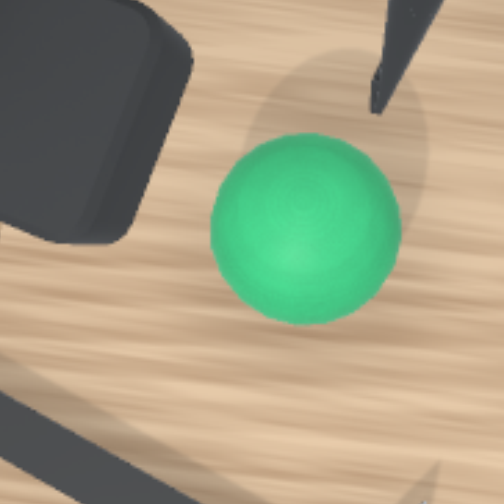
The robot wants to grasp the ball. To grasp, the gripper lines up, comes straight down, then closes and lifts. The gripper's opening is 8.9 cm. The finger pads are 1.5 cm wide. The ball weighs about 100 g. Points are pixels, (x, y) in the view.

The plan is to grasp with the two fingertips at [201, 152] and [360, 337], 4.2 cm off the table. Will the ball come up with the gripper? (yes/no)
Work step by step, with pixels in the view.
Way in: clear.
The fingers overlap it by 2.7 cm from their tips.
Width at the pads: 6.6 cm
Once gripped, the pads press on it about 10° from head-on.
Weight: about 100 g
Center of mass: [305, 229], 1.2 cm horizontally from the middle of where it's gripped
The pads can hold that.
Answer: yes
